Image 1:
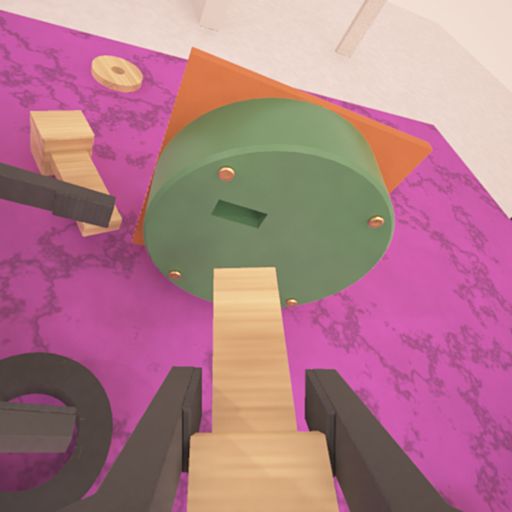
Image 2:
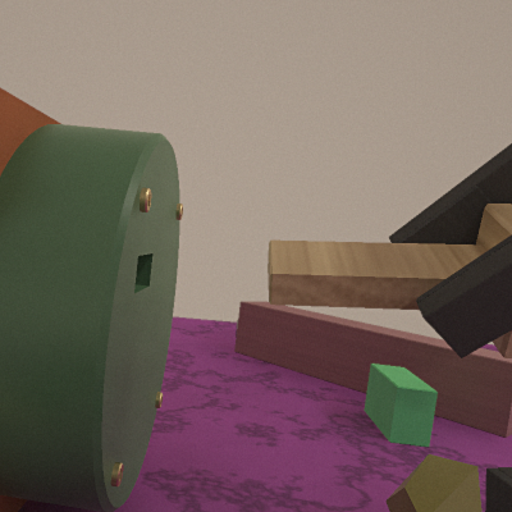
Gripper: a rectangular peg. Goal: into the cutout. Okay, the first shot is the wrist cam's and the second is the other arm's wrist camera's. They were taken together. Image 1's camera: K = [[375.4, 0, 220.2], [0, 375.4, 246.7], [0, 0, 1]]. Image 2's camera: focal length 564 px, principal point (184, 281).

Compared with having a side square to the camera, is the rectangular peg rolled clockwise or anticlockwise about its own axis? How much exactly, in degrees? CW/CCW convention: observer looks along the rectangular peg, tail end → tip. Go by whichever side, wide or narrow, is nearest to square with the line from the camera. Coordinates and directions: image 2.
anticlockwise, 26°
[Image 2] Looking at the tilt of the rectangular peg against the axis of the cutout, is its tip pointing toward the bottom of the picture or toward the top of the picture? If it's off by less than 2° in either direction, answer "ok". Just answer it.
down
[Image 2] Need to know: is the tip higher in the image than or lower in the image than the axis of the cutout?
higher
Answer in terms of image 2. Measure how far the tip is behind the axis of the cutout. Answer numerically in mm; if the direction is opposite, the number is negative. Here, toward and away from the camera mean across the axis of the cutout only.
-0.3
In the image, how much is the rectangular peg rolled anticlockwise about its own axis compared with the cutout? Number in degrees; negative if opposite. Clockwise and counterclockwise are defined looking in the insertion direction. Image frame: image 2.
23
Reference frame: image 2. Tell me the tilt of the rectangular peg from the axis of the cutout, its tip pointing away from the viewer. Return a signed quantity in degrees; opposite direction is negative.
0
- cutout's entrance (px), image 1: (239, 214)
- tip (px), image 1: (244, 275)
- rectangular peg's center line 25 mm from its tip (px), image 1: (248, 339)
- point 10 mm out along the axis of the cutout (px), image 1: (239, 232)
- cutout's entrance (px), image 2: (144, 272)
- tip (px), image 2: (268, 270)
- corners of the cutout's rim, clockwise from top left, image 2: (138, 255), (152, 253), (149, 286), (134, 293)
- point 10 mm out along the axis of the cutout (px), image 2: (180, 276)
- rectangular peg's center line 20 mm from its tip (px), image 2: (346, 273)
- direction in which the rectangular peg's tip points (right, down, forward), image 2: [-0.99, -0.03, 0.11]
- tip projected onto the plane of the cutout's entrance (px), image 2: (145, 256)
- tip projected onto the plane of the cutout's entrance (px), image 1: (243, 207)
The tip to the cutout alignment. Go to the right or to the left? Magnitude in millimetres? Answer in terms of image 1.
left, 1.7 mm
